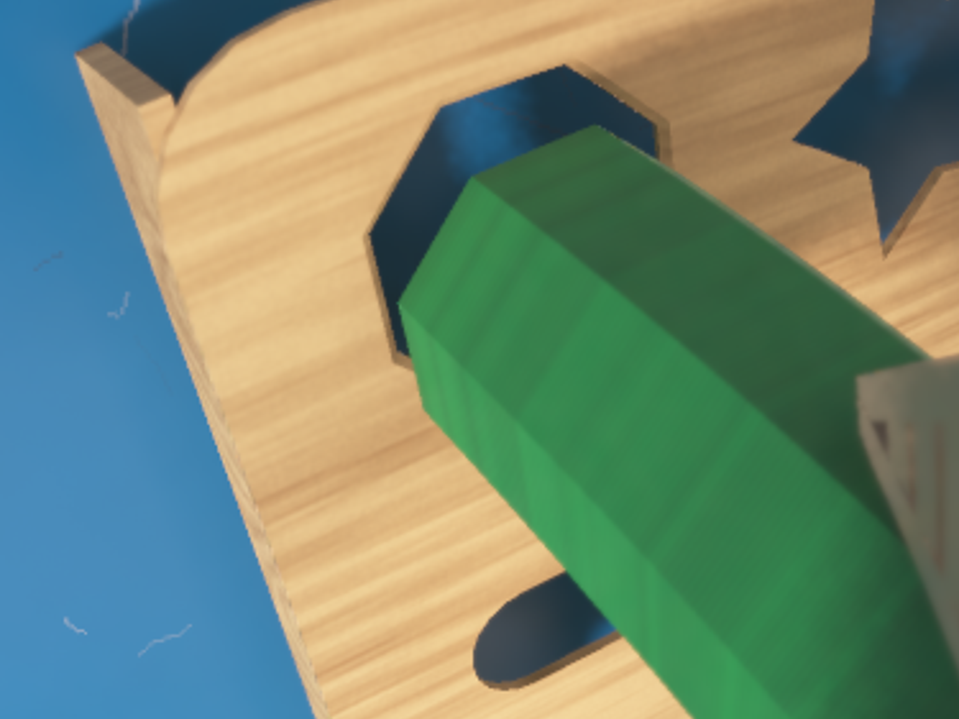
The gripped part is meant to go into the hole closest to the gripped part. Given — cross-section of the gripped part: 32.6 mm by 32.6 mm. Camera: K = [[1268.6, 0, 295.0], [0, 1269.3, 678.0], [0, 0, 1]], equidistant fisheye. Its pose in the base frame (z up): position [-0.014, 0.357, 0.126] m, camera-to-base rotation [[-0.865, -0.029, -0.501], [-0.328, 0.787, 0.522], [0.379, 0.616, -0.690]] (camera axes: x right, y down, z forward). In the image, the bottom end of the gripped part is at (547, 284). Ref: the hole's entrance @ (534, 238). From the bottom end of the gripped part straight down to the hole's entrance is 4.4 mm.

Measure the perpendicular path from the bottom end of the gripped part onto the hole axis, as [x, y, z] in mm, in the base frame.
[0.4, -3.2, 0.0]

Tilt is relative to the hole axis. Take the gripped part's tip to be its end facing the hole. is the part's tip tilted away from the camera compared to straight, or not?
no

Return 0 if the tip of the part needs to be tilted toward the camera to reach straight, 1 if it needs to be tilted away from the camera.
1

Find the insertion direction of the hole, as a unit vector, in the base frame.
[0.00, 0.00, -1.00]

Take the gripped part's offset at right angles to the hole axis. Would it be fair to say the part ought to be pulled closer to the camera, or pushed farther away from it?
pulled

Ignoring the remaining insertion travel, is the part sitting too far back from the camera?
Yes.

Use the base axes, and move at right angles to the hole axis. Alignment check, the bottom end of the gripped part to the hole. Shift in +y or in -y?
-y

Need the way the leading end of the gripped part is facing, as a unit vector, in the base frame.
[0.07, -0.07, -1.00]

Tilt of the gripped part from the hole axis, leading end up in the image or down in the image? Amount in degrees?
up, 3°

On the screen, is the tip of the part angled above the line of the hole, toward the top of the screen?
Yes

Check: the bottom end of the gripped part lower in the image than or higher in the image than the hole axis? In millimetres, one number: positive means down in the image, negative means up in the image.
3

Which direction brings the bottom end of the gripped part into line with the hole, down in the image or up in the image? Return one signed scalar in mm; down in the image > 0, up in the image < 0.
-3
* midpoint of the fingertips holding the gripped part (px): (923, 627)
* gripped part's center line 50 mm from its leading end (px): (899, 609)
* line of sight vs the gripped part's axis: 46°
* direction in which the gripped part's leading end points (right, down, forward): [-0.41, -0.67, 0.62]
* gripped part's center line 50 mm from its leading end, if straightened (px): (900, 569)
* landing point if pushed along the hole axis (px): (524, 267)
